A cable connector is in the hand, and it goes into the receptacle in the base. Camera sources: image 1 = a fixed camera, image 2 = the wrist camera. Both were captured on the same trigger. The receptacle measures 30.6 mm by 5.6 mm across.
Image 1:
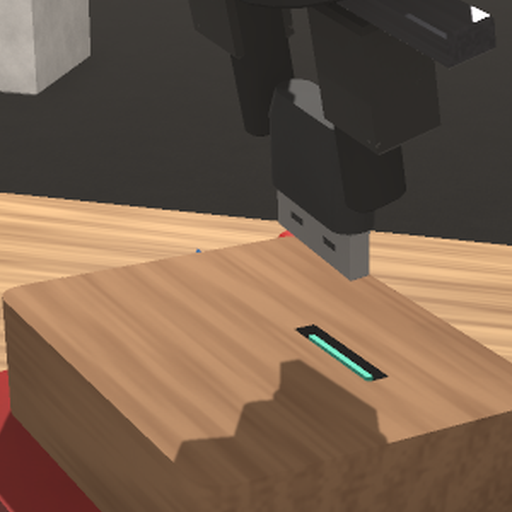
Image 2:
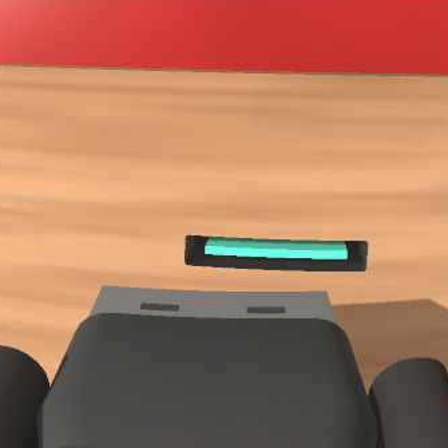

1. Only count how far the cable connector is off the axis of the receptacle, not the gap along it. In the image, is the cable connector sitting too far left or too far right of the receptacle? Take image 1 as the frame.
Left
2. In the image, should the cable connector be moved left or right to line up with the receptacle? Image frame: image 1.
Right
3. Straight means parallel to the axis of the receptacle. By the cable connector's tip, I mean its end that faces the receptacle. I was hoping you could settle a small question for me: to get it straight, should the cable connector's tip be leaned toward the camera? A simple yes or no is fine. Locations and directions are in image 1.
Yes
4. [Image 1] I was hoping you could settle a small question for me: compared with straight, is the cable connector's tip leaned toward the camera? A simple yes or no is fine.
No
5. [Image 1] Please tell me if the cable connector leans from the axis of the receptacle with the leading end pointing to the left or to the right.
Right
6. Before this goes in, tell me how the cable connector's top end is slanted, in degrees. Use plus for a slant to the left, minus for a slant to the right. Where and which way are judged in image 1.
+3°
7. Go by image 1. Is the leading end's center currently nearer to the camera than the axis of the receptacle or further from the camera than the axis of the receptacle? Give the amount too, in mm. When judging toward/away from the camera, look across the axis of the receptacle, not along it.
Further, 6 mm
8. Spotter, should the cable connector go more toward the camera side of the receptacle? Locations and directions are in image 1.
Yes
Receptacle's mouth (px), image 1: (340, 352)
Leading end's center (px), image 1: (322, 249)
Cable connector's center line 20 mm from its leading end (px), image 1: (321, 163)
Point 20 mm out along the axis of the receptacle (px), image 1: (343, 265)
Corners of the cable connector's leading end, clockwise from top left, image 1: (278, 223), (297, 218), (370, 275), (350, 282)
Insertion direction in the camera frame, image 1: [-0.03, 0.86, 0.50]
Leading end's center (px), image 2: (213, 305)
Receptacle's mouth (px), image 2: (275, 254)
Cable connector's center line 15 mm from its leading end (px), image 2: (209, 371)
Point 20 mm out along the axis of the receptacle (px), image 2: (272, 301)
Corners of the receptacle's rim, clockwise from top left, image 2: (185, 234), (368, 240), (366, 271), (184, 265)
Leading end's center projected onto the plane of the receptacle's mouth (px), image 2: (229, 255)
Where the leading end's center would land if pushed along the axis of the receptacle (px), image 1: (319, 339)
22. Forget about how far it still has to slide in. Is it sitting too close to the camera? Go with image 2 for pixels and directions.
No
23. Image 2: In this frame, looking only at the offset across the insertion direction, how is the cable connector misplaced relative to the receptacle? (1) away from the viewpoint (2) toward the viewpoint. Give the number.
1
